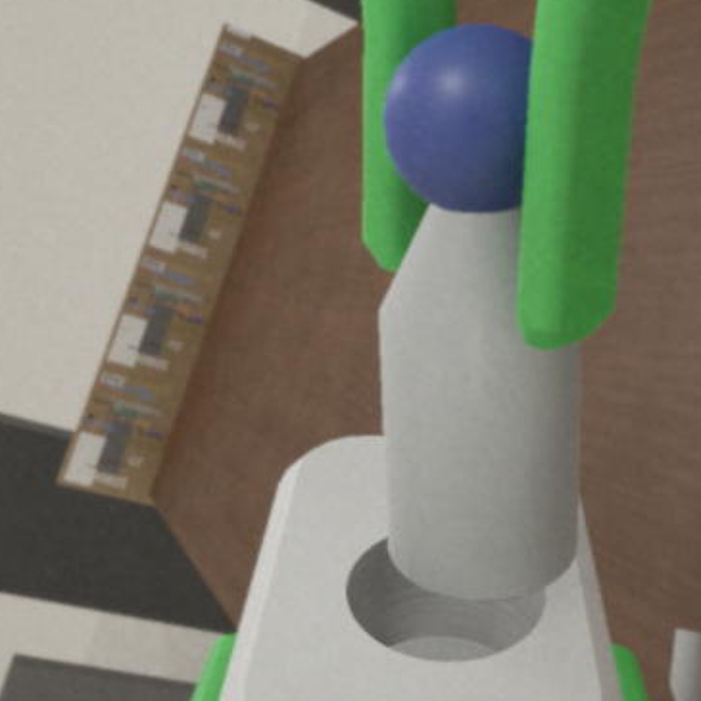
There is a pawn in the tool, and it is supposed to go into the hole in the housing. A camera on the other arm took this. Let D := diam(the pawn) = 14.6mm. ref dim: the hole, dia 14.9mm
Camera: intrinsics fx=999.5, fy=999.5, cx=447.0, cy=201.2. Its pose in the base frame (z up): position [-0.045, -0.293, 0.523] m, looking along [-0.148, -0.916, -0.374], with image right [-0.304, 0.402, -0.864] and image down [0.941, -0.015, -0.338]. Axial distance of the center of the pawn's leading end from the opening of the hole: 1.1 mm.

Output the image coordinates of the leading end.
(482, 544)
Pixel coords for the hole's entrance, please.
(446, 587)
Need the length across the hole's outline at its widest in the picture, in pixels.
200 px
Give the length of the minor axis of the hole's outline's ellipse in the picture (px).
135 px
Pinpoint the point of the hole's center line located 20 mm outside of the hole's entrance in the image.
(455, 343)
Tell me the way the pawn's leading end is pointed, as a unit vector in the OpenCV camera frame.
[0.02, 0.96, 0.26]
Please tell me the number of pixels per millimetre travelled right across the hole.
13.5
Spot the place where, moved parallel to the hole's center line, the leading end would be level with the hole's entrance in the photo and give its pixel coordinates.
(481, 557)
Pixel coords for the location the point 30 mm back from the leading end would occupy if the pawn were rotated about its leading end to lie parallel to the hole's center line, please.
(501, 173)
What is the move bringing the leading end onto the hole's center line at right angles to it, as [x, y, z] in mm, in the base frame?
[2.3, 2.0, 3.3]
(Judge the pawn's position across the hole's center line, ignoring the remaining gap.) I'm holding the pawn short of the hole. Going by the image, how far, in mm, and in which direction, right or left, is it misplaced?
2.6 mm, right
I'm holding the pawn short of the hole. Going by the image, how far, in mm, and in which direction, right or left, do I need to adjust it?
2.6 mm, left
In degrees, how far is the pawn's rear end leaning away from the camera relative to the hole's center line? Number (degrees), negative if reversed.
2.7
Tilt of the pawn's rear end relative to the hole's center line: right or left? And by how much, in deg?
left, 3.0°
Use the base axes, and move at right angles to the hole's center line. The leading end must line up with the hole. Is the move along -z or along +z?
+z
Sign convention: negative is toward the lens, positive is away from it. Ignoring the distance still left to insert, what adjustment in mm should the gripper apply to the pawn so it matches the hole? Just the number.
-3.7
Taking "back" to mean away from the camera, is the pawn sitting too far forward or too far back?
too far back
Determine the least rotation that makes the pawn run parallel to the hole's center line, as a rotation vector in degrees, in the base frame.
[-2, -1, -3]
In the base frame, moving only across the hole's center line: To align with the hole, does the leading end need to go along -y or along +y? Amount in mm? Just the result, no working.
+y, 2.0 mm
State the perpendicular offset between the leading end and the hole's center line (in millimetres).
4.5 mm
